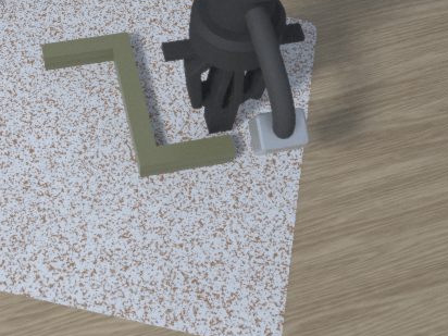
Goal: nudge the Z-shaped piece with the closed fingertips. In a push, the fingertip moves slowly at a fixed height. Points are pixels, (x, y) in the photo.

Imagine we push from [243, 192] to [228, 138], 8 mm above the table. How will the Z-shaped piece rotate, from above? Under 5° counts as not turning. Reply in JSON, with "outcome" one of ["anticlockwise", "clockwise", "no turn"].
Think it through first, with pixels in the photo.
In the photo, it goes mostly up.
The center of mass is at [133, 101].
The push's line passes right of the center of mass.
Pushing up, right of the center of mass, turns it counterclockwise.
Answer: {"outcome": "anticlockwise"}
